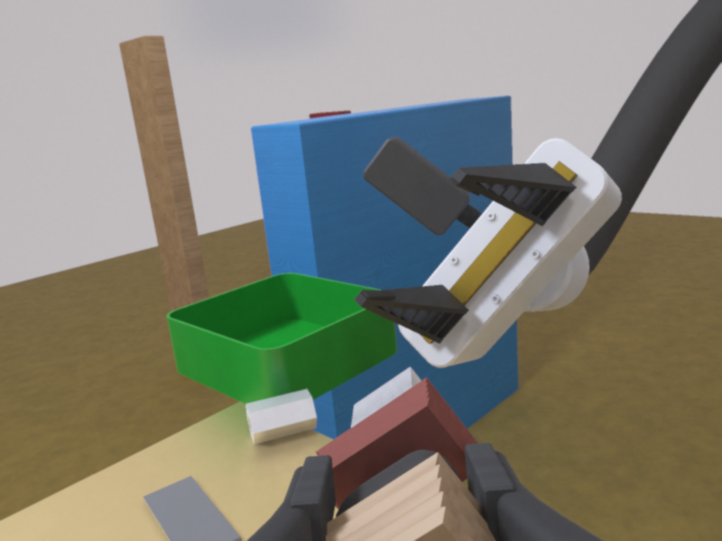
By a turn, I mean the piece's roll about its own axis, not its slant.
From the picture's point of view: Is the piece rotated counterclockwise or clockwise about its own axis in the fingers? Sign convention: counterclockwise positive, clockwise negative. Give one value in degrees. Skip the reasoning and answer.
+31.9

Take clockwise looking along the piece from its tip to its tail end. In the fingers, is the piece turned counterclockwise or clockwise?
Clockwise
